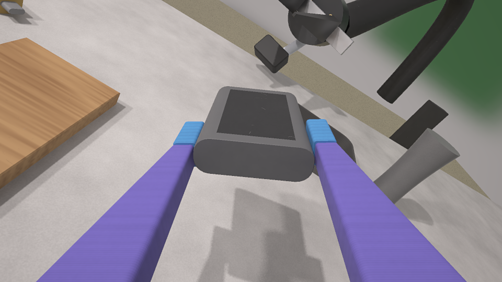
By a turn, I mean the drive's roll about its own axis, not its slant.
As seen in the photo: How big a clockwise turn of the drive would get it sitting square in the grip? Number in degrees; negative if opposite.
-7
